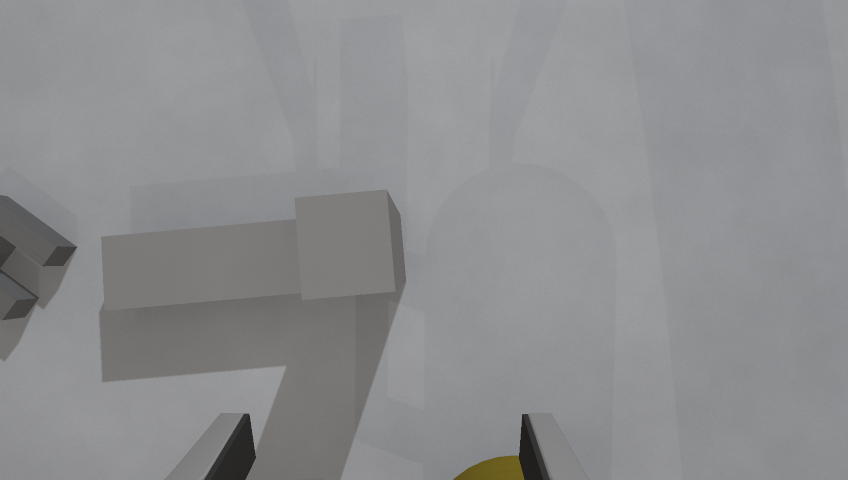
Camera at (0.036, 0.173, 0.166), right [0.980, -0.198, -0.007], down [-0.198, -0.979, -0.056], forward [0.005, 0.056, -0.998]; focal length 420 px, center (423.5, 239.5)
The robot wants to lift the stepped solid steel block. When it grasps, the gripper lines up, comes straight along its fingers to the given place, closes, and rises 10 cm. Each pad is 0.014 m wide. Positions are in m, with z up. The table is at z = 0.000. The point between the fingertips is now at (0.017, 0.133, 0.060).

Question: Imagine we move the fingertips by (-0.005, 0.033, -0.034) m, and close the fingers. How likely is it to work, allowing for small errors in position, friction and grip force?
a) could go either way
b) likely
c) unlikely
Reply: a

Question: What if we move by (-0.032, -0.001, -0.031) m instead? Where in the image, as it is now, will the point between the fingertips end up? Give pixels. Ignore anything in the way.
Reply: (298, 419)

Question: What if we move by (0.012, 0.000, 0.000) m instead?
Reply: (434, 426)

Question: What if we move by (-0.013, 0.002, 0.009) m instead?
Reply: (326, 452)

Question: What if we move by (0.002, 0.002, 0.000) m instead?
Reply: (392, 426)

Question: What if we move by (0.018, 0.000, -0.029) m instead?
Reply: (450, 387)

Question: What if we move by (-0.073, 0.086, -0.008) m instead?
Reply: (69, 163)
